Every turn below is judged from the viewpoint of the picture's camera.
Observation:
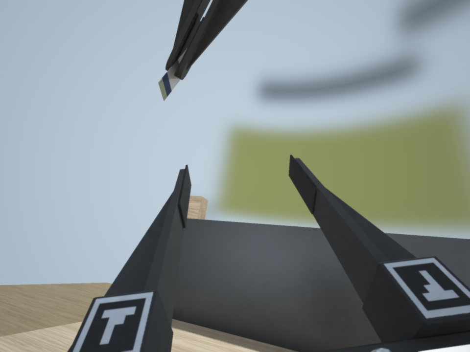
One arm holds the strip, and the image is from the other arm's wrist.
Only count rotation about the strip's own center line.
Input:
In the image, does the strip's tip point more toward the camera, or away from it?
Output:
Toward
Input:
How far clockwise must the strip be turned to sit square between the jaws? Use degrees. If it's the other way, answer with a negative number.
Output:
+18
